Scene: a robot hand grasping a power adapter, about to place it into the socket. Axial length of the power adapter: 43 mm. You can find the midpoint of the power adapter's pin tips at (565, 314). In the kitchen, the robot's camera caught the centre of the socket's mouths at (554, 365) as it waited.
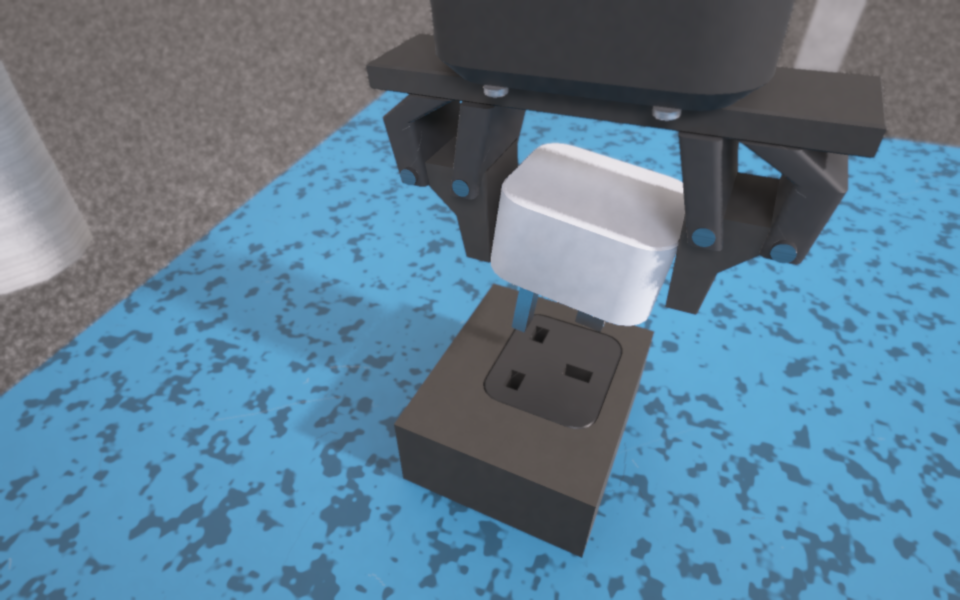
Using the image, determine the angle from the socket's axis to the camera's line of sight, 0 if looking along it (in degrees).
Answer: 42°
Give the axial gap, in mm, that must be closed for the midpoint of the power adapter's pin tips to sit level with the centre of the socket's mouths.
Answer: 21 mm
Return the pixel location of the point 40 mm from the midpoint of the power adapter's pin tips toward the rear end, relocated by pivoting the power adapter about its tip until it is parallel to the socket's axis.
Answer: (581, 197)
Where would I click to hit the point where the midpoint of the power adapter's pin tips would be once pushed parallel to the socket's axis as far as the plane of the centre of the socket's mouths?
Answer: (558, 362)
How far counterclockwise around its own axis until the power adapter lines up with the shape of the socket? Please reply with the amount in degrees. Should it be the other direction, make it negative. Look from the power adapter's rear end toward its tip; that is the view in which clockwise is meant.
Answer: +1
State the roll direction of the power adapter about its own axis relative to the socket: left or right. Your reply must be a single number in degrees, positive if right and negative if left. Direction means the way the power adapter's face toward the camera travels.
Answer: -1
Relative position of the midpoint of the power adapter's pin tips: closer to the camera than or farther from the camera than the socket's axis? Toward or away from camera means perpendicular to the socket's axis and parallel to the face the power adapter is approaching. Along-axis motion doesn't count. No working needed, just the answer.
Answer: Farther
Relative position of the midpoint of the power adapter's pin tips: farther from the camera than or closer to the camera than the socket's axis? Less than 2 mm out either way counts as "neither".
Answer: neither
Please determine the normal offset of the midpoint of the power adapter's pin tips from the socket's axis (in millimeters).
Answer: 2 mm
